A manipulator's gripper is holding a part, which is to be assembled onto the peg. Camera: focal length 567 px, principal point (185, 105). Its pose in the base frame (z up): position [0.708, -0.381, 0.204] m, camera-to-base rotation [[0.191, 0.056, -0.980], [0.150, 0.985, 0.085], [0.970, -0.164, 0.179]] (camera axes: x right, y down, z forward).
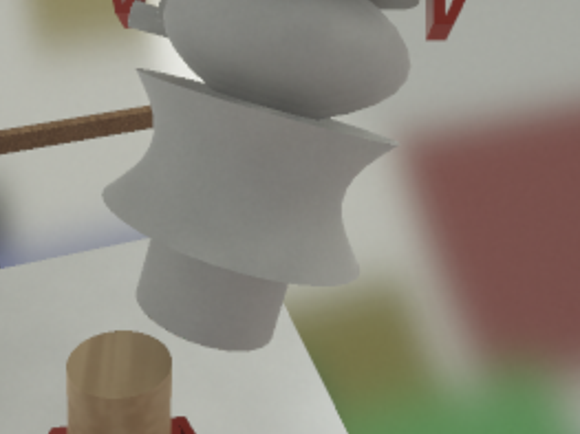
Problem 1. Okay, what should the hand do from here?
Tilt the part's back end 14° left and 6° towards the camera, pivoting on its leading end. Move the part 16 mm left and 7 mm towards the camera. Then slide it straight on.

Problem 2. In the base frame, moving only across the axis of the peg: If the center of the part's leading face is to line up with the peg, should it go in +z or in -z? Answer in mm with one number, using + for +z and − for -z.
-17

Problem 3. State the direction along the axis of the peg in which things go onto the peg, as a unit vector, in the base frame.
[-0.15, 0.98, -0.15]

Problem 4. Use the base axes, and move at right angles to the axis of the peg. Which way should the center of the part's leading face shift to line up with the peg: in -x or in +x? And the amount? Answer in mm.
+x, 4 mm

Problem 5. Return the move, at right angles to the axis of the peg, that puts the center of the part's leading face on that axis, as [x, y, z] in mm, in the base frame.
[4.4, -1.9, -17.1]

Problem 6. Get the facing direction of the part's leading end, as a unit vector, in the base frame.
[-0.08, 0.91, -0.40]

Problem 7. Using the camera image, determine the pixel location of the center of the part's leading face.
(203, 311)

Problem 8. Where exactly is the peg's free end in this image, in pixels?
(119, 361)

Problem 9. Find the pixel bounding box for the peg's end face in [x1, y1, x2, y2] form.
[66, 330, 171, 398]

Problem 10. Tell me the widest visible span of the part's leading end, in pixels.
143 px

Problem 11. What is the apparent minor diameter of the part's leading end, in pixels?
60 px

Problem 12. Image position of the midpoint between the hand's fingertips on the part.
(274, 26)

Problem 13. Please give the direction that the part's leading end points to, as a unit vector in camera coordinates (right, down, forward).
[-0.27, 0.96, 0.09]

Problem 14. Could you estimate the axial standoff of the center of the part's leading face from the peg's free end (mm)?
6 mm

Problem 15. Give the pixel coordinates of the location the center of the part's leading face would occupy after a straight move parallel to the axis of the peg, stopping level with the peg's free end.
(202, 338)

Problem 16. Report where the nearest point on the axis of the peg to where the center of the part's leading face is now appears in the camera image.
(119, 332)
